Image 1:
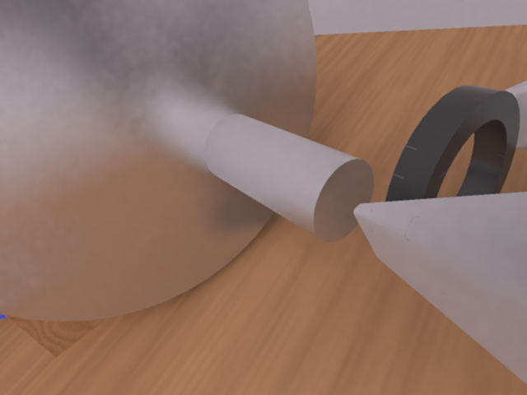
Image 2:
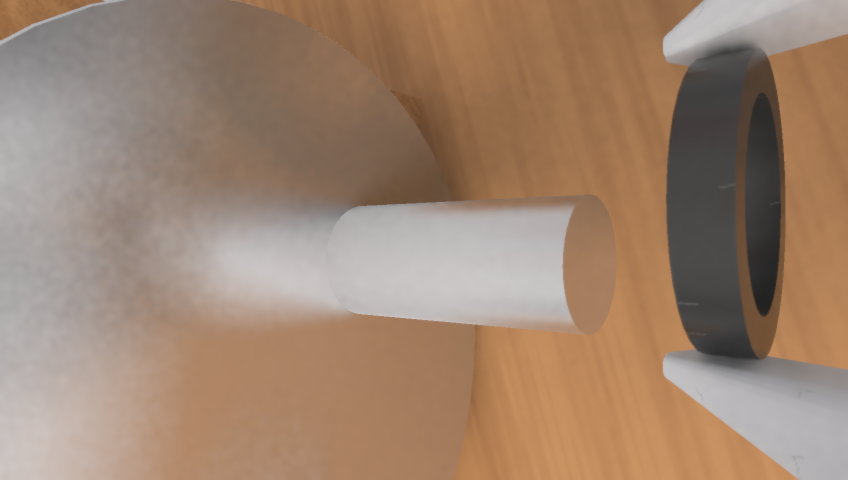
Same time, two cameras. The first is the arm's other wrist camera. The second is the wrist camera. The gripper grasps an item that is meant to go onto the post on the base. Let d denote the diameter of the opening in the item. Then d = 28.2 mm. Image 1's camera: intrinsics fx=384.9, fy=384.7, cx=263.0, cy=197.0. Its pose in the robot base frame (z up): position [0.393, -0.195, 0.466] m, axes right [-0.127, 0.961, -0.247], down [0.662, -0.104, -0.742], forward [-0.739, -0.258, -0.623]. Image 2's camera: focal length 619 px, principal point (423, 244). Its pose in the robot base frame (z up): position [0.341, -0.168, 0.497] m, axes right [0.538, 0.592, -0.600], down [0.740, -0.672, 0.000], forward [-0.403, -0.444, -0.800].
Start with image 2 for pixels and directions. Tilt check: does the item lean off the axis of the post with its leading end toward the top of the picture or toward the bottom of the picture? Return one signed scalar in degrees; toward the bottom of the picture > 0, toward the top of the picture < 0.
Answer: 0.0
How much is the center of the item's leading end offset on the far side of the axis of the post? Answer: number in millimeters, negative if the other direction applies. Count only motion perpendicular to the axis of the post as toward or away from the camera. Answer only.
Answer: -11.2
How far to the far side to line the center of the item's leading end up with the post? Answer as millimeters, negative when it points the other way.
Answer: 11.2
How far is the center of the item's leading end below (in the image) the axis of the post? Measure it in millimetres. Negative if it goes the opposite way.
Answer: -8.4
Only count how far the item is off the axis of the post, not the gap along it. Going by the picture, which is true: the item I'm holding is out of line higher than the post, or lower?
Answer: higher
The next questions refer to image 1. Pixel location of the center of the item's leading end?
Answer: (438, 177)
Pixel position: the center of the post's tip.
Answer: (345, 201)
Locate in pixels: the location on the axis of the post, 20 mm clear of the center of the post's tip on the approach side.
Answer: (413, 235)
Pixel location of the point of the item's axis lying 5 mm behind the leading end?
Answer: (461, 185)
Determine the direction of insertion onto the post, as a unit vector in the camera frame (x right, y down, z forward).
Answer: [-0.63, -0.37, 0.69]
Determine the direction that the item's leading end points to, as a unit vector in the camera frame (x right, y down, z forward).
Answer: [-0.63, -0.37, 0.69]
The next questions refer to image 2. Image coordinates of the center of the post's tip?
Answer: (592, 264)
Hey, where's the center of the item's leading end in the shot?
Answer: (707, 207)
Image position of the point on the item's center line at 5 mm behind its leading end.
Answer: (748, 205)
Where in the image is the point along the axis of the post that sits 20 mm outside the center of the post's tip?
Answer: (721, 266)
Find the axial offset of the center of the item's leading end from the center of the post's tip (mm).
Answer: 20.4
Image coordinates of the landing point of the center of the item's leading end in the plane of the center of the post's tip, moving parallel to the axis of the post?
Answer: (563, 212)
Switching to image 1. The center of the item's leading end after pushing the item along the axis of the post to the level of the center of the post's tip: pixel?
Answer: (362, 150)
